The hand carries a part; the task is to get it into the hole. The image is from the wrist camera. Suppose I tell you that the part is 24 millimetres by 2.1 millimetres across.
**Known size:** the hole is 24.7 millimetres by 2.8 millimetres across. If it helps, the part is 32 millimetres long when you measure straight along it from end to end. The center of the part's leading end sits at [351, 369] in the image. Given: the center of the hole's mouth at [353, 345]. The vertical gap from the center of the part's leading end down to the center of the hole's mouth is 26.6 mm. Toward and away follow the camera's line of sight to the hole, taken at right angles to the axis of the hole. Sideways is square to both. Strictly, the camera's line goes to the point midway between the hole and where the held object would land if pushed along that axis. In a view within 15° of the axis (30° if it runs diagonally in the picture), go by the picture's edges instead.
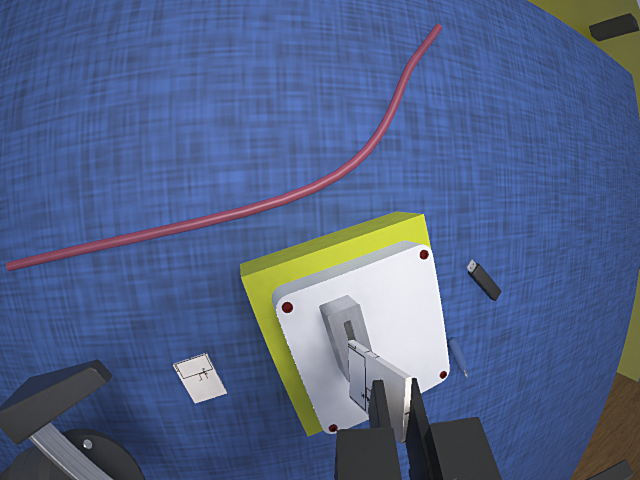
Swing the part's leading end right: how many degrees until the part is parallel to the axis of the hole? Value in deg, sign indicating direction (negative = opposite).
+9
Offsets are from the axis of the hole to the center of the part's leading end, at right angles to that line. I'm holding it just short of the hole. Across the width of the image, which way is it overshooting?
To the left.
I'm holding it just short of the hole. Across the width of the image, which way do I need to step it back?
To the right.
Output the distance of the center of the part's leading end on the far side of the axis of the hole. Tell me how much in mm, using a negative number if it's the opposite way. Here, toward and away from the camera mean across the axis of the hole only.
-10
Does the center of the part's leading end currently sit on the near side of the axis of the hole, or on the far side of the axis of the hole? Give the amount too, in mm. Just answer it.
Near side, 10 mm
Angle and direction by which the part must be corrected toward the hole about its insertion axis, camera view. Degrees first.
14° counterclockwise
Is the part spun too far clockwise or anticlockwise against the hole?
clockwise
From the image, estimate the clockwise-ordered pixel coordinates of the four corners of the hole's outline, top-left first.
[344, 323], [350, 320], [362, 365], [357, 368]
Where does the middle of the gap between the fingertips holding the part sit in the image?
[391, 393]
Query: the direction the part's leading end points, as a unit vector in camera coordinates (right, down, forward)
[-0.43, -0.08, 0.90]
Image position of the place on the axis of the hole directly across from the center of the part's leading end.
[379, 374]
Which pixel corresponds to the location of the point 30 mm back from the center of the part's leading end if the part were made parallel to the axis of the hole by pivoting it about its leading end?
[387, 418]
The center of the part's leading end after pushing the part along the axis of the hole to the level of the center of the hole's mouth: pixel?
[329, 340]
